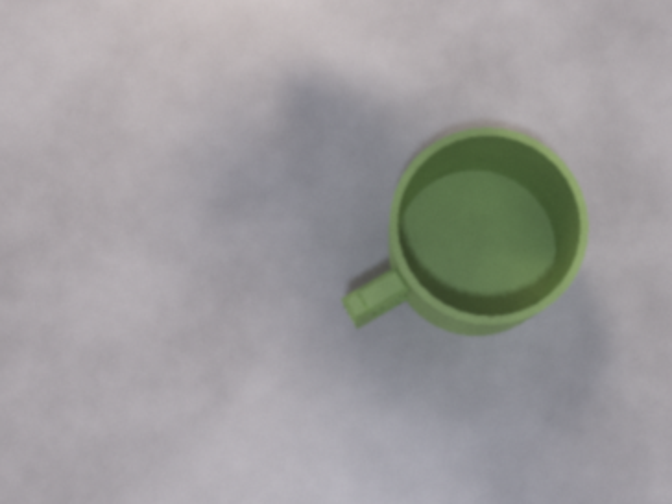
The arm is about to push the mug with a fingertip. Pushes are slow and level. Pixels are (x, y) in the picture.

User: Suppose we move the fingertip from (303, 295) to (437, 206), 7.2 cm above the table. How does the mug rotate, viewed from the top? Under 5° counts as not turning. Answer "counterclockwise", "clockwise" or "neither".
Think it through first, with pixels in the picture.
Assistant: In the picture, it goes mostly right.
The center of mass is at (469, 246). Projected to the push's height, it's at (476, 233).
The push's line passes above the center of mass.
Pushing right, above the center of mass, turns it clockwise.
Answer: clockwise
